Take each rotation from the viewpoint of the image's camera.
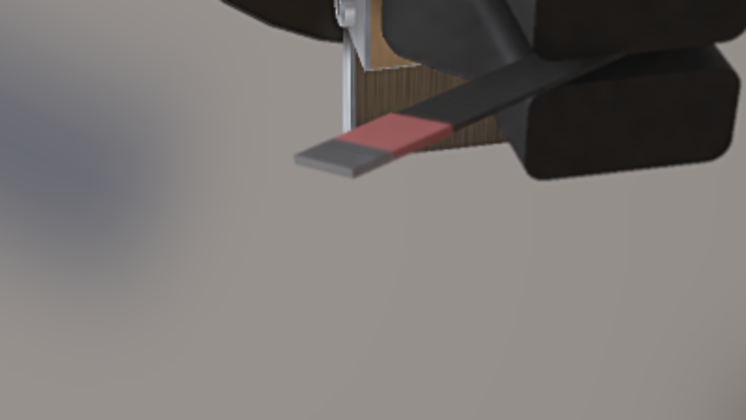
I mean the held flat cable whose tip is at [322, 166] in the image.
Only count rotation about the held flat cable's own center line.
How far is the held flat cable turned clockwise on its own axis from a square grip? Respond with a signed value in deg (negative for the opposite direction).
-18
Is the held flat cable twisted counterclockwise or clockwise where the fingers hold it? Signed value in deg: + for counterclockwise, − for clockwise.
+18
